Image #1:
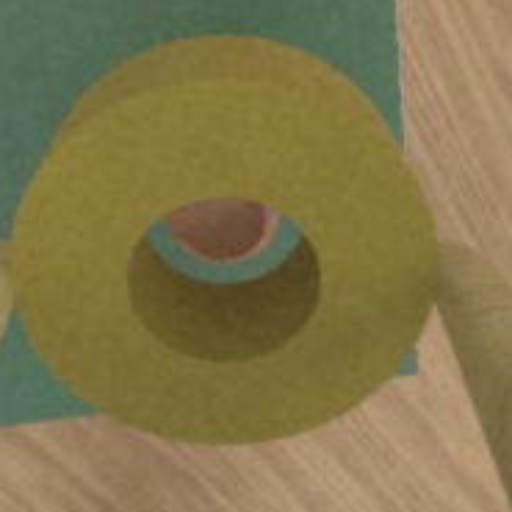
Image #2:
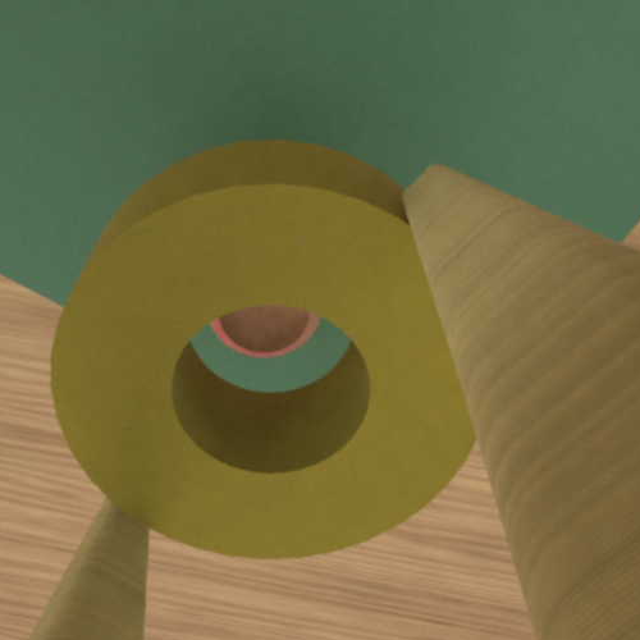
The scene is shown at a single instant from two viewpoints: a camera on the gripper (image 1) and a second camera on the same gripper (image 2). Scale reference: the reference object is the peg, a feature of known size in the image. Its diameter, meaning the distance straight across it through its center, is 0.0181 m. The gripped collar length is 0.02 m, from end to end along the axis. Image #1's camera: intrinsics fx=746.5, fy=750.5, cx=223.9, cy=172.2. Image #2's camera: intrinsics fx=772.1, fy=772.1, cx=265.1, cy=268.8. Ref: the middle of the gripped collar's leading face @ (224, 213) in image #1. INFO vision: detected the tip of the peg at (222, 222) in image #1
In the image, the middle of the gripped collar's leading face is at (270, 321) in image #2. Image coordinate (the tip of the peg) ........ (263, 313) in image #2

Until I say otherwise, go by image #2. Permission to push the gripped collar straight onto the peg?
Yes. It's lined up and straight, so slide it straight on.
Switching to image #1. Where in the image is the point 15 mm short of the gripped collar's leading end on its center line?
(224, 264)
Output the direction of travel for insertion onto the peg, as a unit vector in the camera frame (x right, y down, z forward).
[0.00, -0.42, 0.91]
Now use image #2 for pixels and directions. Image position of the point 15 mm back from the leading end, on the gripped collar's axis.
(270, 372)
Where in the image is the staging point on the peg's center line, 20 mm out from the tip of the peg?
(262, 384)
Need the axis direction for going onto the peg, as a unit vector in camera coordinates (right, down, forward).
[0.01, -0.41, 0.91]
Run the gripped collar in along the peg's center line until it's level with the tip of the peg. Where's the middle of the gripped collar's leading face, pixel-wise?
(270, 320)
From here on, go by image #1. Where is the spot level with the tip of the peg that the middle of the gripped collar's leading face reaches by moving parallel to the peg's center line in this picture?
(224, 213)
